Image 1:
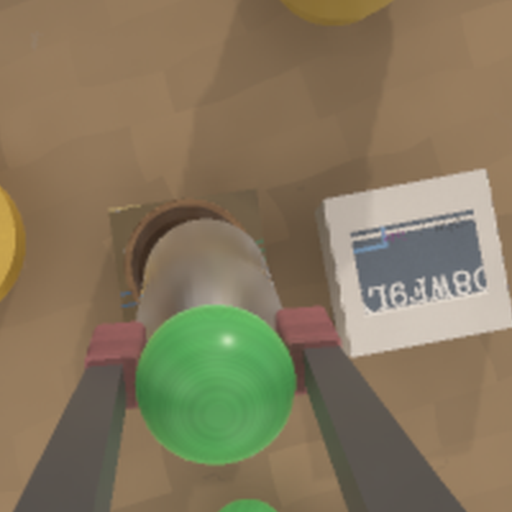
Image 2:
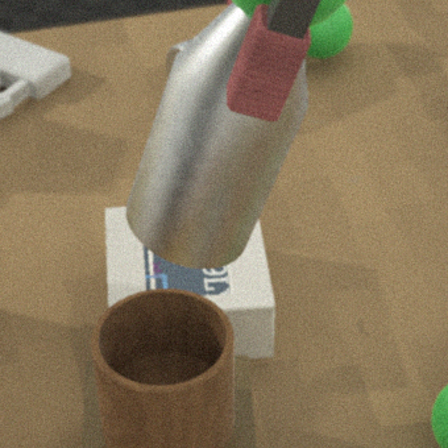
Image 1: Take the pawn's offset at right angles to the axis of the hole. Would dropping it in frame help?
No

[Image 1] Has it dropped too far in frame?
Yes

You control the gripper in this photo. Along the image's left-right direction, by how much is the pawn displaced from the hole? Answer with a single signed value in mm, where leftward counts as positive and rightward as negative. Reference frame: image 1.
-3.8 mm

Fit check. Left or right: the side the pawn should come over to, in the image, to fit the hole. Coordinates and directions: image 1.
Left

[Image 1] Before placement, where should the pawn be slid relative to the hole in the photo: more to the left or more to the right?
It should be slid more to the left.

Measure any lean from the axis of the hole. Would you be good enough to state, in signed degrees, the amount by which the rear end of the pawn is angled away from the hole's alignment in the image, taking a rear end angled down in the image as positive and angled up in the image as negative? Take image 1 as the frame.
+18°

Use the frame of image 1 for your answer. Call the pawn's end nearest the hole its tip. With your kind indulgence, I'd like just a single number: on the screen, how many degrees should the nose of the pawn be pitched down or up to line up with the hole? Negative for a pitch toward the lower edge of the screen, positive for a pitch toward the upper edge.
-18°

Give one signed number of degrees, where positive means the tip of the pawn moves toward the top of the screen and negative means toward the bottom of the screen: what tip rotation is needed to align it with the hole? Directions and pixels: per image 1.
-18

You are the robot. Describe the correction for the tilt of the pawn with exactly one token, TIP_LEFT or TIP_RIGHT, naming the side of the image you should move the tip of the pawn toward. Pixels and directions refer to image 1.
TIP_RIGHT

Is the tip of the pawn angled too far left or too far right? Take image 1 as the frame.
Too far left
